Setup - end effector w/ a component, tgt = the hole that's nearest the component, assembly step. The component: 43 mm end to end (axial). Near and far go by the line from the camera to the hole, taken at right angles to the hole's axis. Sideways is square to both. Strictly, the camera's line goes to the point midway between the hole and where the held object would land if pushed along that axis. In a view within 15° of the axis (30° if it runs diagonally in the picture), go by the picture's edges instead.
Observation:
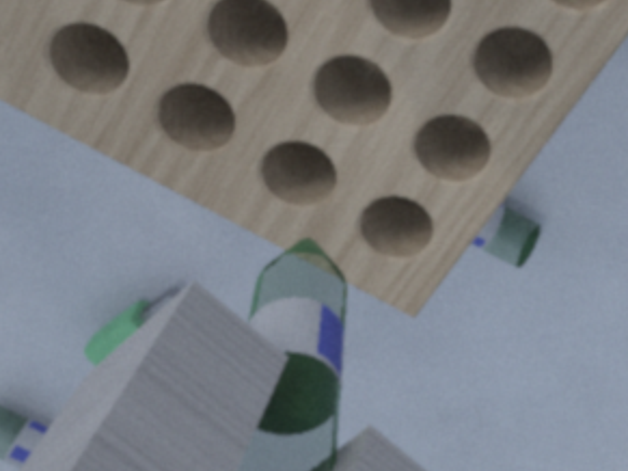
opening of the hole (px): (351, 92)
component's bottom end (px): (307, 246)
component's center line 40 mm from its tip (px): (281, 442)
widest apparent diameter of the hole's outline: 80 px
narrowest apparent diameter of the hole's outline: 68 px
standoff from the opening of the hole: 41.7 mm
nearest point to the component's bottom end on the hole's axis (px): (290, 223)
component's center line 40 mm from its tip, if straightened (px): (217, 455)
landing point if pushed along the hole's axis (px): (364, 112)

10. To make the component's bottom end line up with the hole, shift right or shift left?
left

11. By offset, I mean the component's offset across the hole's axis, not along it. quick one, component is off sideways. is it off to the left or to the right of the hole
to the right

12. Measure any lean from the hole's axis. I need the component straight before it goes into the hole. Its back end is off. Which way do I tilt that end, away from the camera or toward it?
Away from the camera.

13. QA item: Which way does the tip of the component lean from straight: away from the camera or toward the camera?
The tip leans 6° away from the camera.

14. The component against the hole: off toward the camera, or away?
away

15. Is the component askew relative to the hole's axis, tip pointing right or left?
left

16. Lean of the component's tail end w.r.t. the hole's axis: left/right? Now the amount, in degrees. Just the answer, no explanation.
right, 8°
